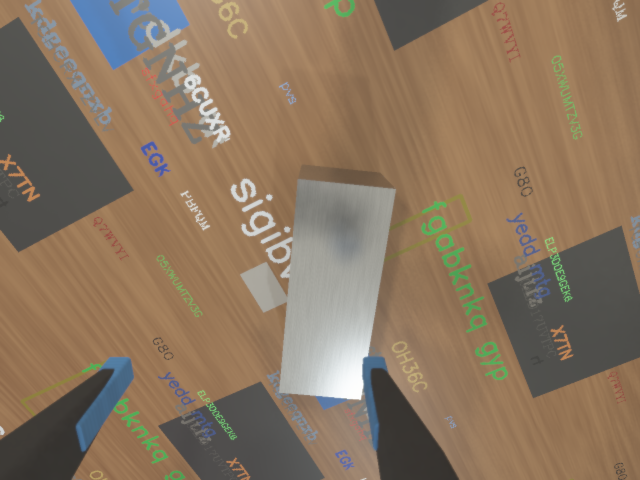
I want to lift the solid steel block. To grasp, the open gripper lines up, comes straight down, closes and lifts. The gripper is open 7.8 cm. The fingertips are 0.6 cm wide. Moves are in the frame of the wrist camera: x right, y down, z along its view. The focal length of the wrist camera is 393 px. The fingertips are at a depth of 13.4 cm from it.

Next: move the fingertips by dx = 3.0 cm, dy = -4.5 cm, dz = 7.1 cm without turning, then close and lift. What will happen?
It swings in the fingers, since they grip too far from its center of mass.

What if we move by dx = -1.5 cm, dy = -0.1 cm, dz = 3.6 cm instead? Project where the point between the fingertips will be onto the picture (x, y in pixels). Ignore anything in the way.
[229, 338]

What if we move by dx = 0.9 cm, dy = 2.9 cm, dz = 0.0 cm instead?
[274, 451]
